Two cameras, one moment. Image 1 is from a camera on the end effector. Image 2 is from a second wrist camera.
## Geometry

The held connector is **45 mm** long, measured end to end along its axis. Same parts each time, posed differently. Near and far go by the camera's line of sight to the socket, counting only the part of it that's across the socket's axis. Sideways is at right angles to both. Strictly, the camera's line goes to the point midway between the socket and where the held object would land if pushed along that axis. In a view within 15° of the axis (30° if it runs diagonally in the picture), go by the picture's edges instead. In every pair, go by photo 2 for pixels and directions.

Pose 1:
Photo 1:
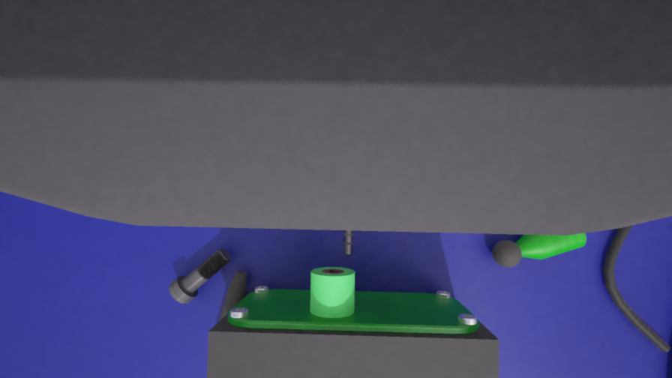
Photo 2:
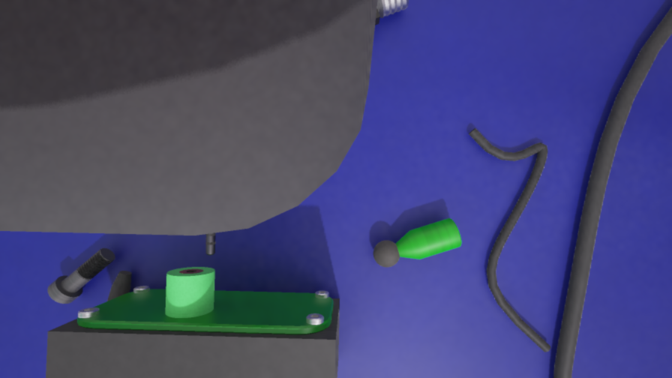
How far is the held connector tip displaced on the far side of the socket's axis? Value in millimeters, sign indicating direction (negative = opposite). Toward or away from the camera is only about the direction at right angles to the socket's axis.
1

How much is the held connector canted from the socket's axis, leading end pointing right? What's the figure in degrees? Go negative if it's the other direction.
1

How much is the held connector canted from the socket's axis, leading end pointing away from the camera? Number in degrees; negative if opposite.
4

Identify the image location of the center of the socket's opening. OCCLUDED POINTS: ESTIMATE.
[191, 271]

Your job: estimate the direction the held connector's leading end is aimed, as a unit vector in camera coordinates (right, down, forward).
[-0.03, 1.00, 0.04]

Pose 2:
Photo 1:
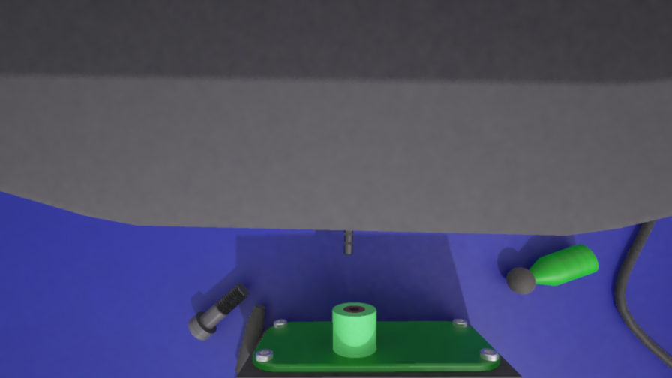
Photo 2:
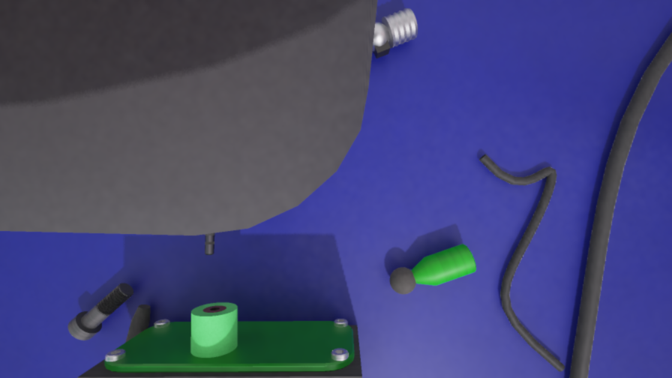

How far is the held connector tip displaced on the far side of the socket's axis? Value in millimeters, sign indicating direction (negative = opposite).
1

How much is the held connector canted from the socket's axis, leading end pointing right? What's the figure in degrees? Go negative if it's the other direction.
-2

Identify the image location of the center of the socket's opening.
[214, 309]

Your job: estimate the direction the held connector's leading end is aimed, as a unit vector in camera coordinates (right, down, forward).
[-0.02, 1.00, -0.03]

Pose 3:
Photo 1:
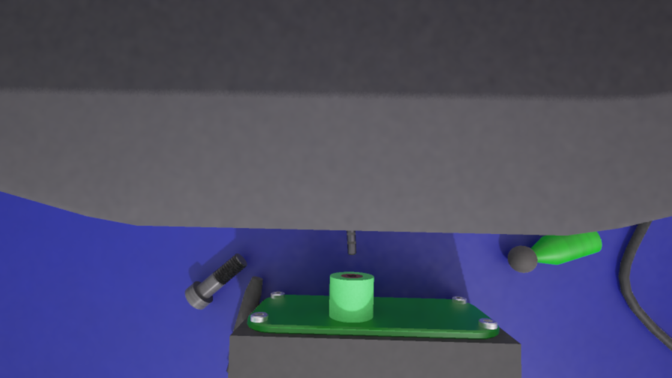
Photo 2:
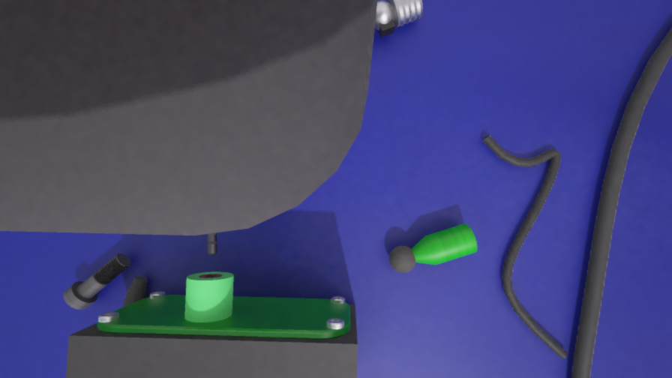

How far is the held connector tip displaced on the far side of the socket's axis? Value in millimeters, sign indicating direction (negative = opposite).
1

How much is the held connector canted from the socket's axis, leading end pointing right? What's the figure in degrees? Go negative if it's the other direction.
4

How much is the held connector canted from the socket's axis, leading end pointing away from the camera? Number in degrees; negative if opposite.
-1

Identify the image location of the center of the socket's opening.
[210, 276]

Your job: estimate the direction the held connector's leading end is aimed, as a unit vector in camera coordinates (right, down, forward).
[0.05, 1.00, -0.06]
